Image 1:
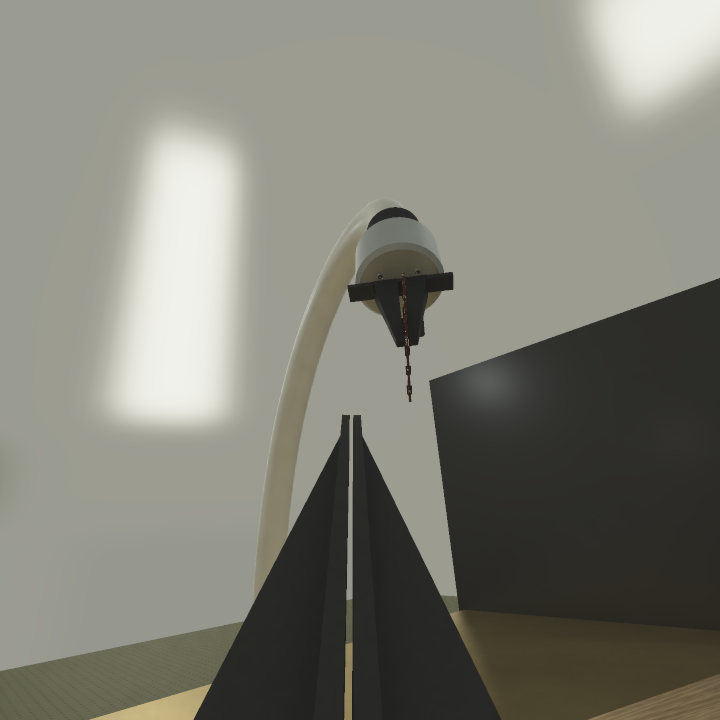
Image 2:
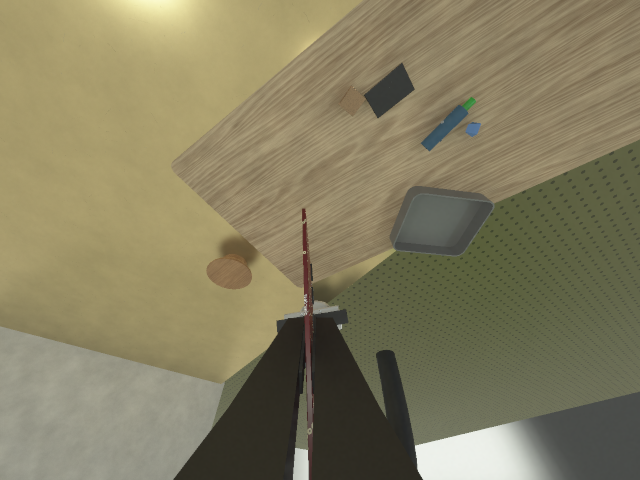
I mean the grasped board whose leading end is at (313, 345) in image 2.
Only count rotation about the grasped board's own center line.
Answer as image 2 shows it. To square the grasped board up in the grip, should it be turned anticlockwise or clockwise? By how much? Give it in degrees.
clockwise, 3.2°
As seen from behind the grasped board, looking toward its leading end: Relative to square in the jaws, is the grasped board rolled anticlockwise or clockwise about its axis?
anticlockwise
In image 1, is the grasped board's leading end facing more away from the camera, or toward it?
toward
